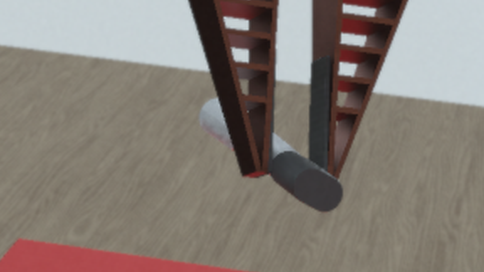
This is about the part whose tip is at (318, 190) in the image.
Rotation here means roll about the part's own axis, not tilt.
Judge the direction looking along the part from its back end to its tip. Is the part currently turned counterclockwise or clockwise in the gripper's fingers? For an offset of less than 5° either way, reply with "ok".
Counterclockwise
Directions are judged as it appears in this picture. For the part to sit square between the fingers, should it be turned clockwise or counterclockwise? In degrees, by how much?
Counterclockwise, 20°
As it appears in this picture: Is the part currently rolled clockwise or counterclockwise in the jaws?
Clockwise
